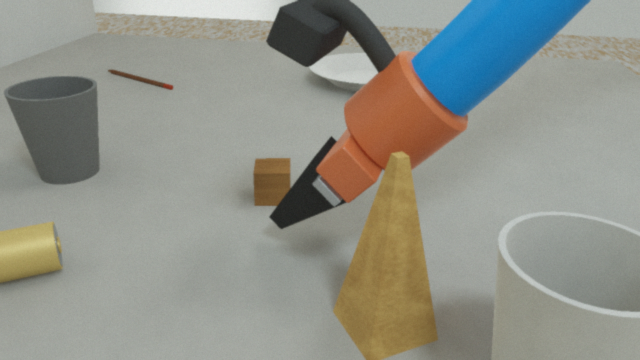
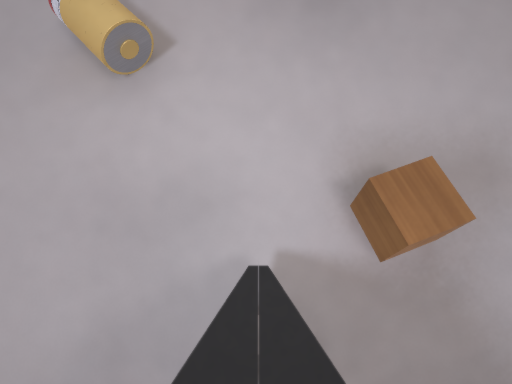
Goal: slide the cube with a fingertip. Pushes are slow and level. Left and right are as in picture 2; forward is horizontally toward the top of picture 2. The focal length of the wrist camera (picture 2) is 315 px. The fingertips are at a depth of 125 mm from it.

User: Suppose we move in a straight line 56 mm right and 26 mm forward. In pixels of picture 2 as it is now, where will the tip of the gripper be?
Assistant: [388, 216]

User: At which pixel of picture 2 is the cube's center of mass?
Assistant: [405, 211]

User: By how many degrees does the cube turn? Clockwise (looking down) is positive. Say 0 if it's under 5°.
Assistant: 0
